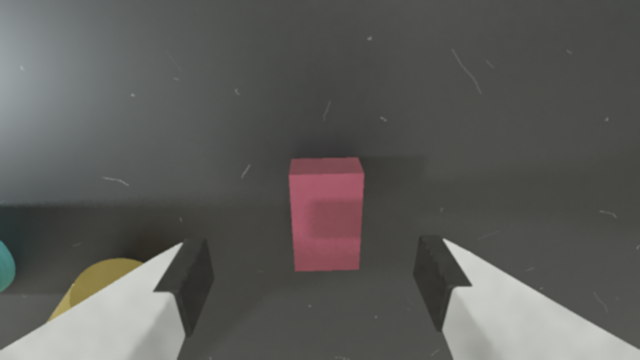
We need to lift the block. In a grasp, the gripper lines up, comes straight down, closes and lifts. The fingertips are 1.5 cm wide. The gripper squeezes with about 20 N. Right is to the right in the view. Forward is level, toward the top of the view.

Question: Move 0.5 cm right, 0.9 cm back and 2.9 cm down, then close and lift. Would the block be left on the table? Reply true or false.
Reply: false

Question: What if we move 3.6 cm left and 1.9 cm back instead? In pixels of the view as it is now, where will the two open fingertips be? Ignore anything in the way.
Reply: [121, 302] and [312, 298]

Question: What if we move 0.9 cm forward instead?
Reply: [206, 237] and [418, 234]
